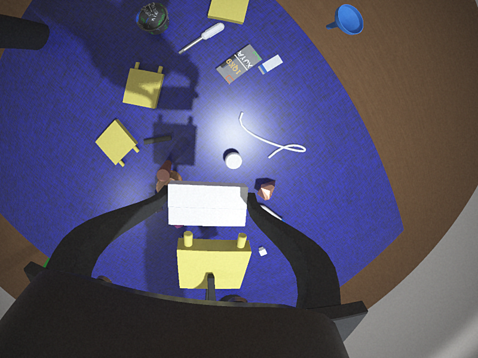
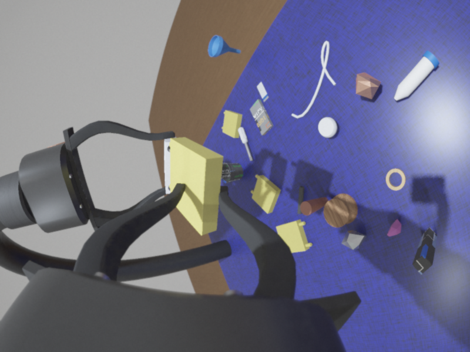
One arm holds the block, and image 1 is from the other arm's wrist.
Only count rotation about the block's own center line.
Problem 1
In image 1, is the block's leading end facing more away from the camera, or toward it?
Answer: toward
